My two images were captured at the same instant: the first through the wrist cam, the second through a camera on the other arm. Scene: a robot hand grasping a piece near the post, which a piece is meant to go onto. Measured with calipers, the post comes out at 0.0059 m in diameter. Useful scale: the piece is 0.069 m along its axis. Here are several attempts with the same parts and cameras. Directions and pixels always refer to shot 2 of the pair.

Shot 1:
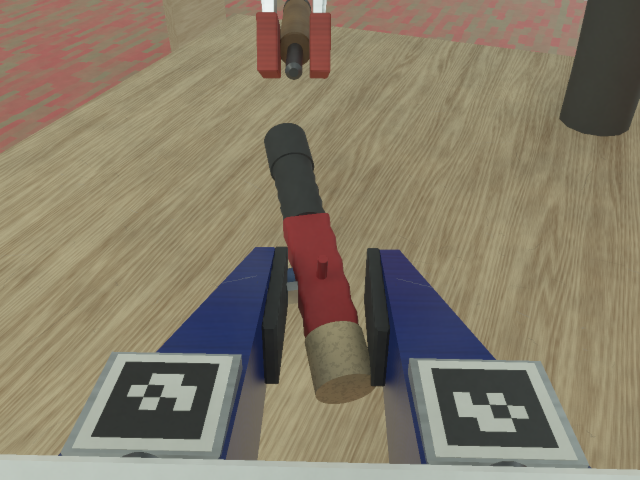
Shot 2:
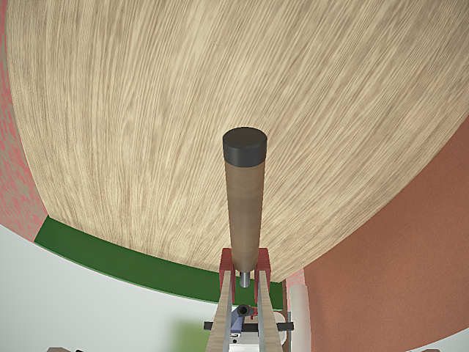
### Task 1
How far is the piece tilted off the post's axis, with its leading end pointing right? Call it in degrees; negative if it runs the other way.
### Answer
-10.4

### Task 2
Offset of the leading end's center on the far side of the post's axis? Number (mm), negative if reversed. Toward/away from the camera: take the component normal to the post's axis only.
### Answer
0.0

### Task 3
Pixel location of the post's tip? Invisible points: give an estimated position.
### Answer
(244, 284)

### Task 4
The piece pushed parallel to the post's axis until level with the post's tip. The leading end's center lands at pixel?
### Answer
(242, 284)

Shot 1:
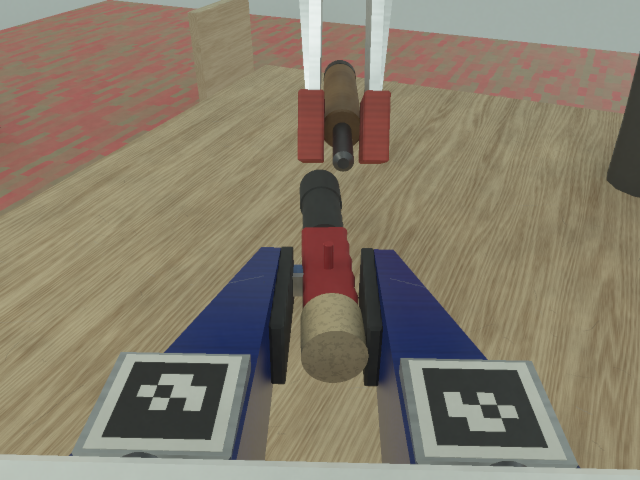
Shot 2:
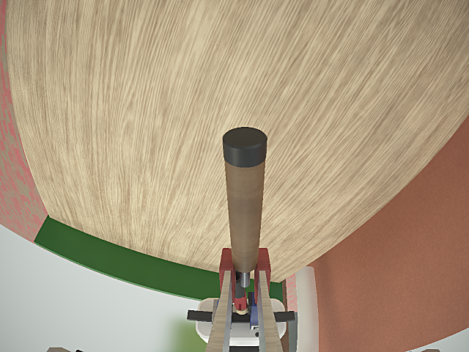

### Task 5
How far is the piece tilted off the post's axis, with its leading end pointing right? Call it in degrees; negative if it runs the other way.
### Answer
-3.3

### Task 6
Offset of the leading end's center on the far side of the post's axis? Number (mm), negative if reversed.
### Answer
6.8

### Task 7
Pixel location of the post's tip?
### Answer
(244, 284)

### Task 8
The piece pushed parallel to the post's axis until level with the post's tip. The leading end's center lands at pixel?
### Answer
(234, 274)
